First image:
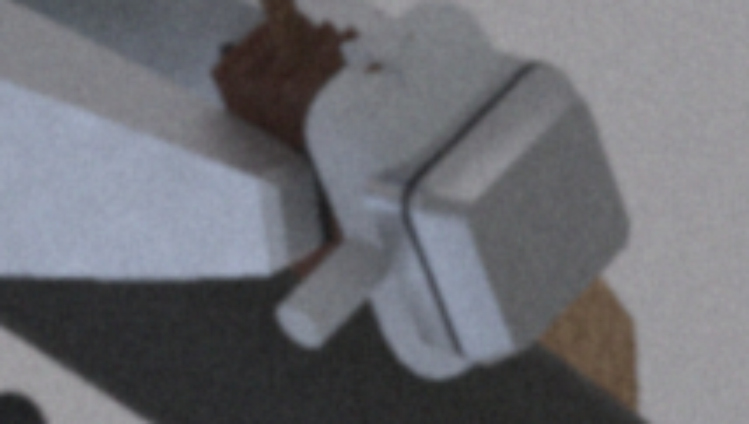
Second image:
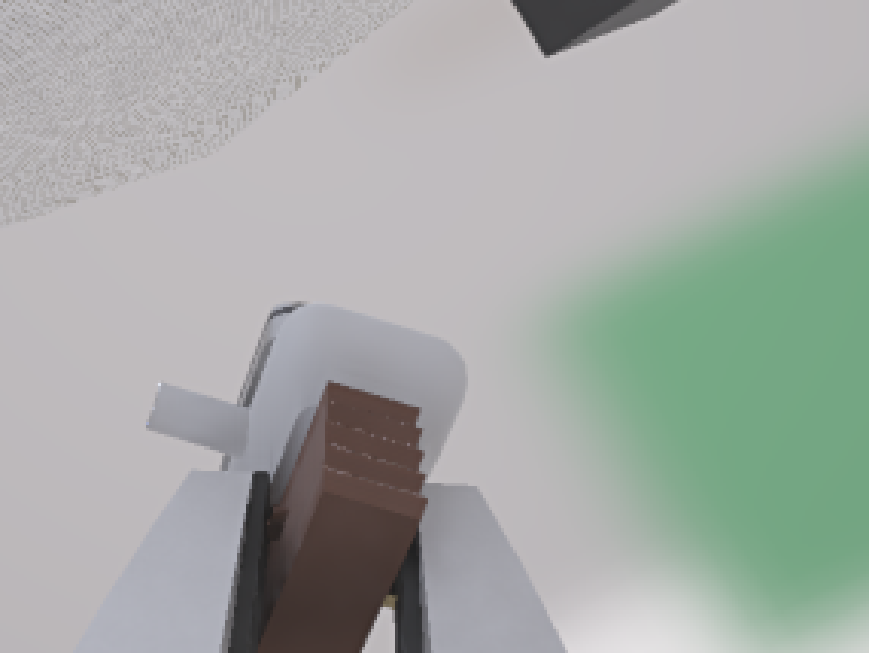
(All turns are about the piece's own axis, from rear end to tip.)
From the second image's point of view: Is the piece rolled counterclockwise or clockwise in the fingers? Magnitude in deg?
16.5 degrees clockwise

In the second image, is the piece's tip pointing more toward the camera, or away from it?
Away

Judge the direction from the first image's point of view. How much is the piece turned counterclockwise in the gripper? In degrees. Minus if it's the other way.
16.5
